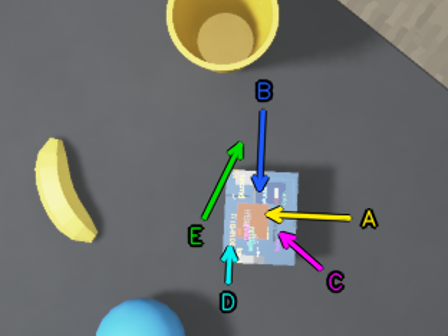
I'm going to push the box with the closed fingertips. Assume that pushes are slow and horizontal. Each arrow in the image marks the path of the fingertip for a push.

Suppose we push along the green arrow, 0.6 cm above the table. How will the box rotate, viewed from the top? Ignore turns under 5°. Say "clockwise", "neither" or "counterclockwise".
clockwise
